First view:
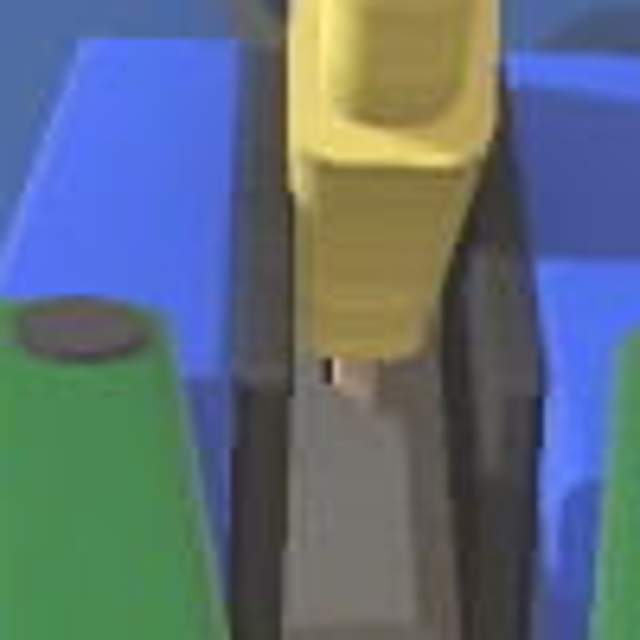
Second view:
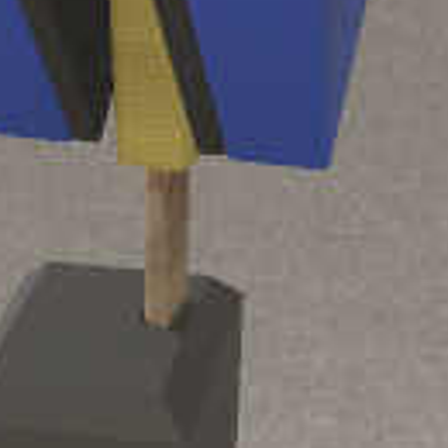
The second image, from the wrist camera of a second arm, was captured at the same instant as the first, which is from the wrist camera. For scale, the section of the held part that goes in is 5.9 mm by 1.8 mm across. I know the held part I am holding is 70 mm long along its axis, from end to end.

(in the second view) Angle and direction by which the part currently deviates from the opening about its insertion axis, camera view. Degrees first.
5° clockwise

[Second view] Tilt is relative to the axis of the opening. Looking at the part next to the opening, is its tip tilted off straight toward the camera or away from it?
Its tip is tilted off away from the camera.

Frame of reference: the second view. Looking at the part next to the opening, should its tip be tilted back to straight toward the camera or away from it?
Its tip should be tilted back toward the camera.

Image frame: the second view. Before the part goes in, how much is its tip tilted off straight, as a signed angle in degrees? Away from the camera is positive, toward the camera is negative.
+2°
